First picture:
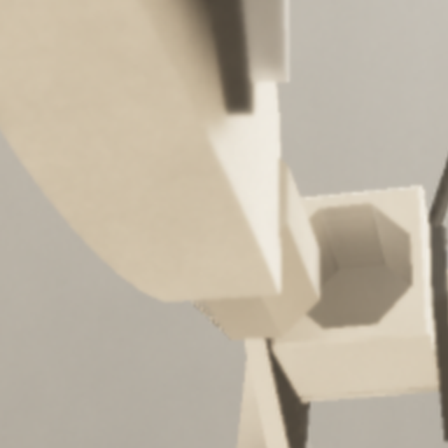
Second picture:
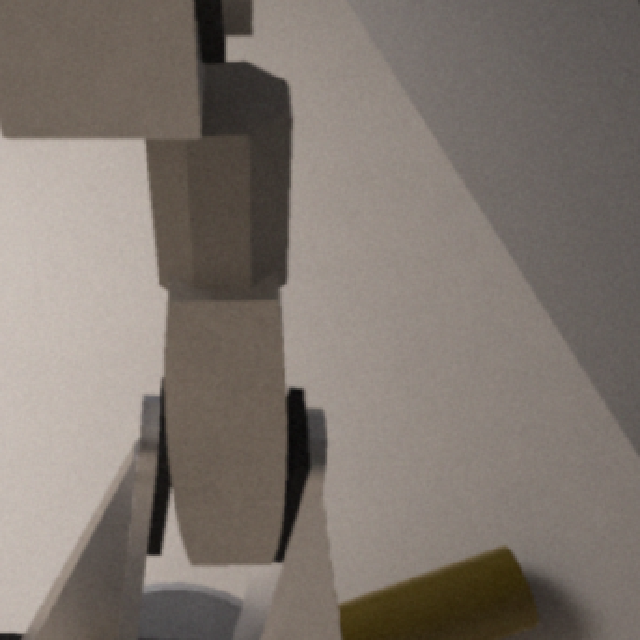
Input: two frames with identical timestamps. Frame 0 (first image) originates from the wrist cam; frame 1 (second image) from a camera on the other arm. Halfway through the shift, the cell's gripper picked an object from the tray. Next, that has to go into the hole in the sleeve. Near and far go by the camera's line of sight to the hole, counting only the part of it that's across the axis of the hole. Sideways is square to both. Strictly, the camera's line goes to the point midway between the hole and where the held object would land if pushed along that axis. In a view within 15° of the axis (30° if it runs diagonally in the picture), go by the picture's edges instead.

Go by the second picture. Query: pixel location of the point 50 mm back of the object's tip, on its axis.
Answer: x=228, y=426
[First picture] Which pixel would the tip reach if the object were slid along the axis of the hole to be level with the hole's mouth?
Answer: x=258, y=281
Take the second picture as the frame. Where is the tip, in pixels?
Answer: x=217, y=96
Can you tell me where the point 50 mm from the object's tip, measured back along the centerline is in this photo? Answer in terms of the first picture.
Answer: x=131, y=35
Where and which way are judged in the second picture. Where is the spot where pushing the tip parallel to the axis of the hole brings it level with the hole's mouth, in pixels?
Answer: x=217, y=95
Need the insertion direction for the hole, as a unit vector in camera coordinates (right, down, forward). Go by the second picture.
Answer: [0.00, -0.68, -0.74]
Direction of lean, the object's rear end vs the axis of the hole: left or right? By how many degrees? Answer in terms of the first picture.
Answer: 0°
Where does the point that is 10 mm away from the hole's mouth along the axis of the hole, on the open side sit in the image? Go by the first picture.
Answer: x=336, y=229
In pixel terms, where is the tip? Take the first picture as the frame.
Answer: x=258, y=281
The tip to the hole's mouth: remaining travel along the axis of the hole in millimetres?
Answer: 0 mm
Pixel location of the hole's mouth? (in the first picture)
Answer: x=347, y=265
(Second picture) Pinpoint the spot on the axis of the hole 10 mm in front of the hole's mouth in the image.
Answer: x=122, y=174
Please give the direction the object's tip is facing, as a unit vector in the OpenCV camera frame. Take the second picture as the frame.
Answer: [0.00, -0.68, -0.74]
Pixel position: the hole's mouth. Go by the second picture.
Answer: x=112, y=89
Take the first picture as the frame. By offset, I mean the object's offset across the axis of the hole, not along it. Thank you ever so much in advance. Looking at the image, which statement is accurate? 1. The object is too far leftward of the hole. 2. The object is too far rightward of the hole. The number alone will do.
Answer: 1
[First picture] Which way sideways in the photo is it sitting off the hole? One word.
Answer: left
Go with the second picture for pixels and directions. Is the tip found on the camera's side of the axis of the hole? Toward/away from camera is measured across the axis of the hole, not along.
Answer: Yes
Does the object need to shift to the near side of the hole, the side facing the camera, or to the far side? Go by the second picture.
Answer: far
